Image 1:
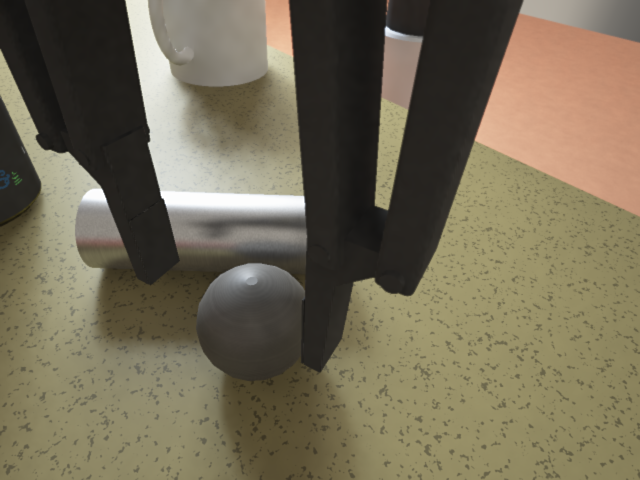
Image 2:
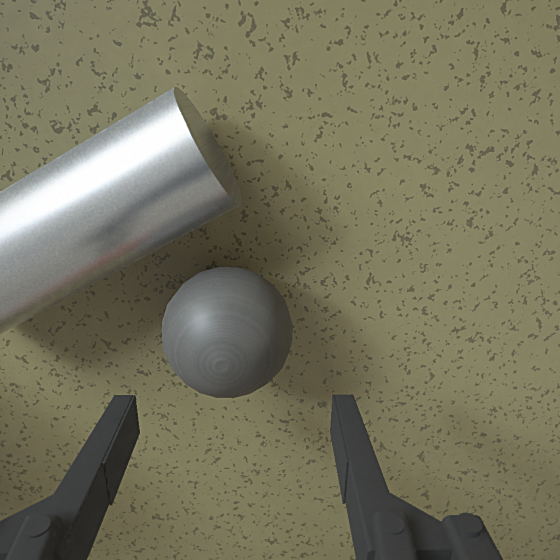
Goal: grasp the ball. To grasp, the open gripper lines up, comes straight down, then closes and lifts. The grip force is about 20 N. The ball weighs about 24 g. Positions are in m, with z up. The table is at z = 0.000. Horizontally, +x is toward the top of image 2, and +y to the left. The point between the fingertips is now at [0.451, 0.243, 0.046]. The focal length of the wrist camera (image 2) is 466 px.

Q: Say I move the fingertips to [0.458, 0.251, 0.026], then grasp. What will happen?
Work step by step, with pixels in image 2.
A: Open fingertips: [126, 357] and [299, 357]
Their height above the table: 0.026 m
Way in: clear.
The fingers overlap it by 0.017 m from their tips.
Width at the pads: 0.040 m
Once gripped, the pads press on it about 10° from head-on.
Weight: about 24 g
Center of mass: [228, 331], 0.007 m horizontally from the middle of where it's gripped
The pads can hold that.
Answer: It's held firmly, and lifts cleanly.
